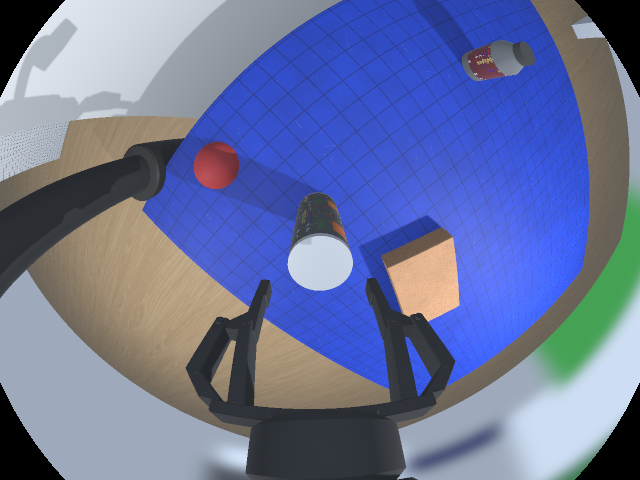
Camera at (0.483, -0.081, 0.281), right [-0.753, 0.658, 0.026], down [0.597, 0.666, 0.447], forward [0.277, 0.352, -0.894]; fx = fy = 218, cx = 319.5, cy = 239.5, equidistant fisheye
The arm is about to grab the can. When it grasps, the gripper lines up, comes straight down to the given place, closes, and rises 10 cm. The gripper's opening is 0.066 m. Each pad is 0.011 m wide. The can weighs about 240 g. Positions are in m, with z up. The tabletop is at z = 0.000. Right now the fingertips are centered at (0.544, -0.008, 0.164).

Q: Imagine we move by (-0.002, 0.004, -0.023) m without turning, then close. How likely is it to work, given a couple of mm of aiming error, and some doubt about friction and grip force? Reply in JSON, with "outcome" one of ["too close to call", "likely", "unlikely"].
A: {"outcome": "unlikely"}

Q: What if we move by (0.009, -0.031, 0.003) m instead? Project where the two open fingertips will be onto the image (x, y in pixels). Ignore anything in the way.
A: (227, 266) and (327, 266)

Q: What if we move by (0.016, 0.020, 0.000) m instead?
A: (276, 312) and (363, 310)
